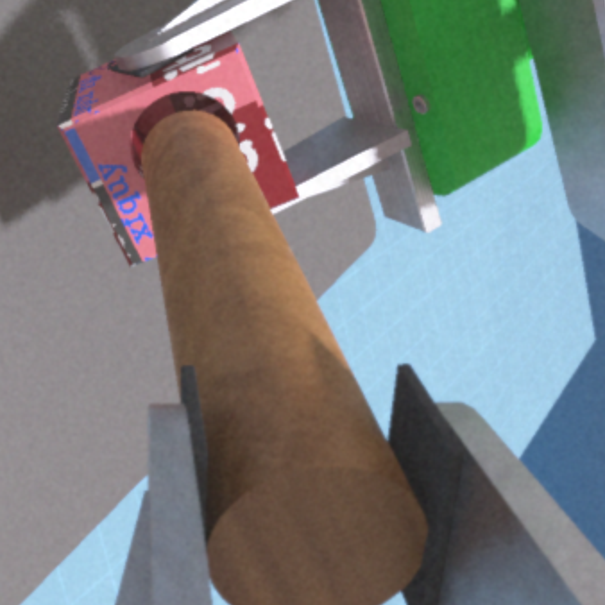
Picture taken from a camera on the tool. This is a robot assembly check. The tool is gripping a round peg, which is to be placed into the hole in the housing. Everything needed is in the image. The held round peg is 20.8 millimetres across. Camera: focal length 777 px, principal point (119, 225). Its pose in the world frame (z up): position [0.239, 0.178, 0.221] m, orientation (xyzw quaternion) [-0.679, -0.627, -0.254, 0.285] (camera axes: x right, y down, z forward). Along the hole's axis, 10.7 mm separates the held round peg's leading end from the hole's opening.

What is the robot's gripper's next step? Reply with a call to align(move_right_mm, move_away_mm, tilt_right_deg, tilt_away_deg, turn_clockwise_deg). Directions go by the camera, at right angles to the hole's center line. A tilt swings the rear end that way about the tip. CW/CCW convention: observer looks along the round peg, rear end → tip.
align(-0.4, 0.8, -2, -2, 0)
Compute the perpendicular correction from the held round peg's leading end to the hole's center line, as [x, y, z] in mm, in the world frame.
[0.8, 0.1, -0.5]
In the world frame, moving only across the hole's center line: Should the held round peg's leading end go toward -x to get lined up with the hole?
No
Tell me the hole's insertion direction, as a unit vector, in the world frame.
[-0.42, 0.67, -0.61]
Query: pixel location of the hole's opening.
(184, 144)
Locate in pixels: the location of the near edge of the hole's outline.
(173, 92)
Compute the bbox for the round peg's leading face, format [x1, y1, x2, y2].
[141, 110, 237, 201]
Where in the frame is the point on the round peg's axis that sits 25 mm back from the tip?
(204, 204)
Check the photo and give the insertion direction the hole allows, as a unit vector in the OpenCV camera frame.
[0.01, -0.41, 0.91]
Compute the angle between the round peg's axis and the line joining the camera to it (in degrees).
22
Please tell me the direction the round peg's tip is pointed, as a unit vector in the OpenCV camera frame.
[-0.03, -0.43, 0.90]
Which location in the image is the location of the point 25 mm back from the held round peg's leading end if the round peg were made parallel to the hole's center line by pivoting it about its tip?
(199, 201)
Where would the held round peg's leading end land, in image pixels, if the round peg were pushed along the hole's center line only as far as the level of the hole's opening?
(186, 141)
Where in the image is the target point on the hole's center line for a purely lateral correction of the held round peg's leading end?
(188, 160)
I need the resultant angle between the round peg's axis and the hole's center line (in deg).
3
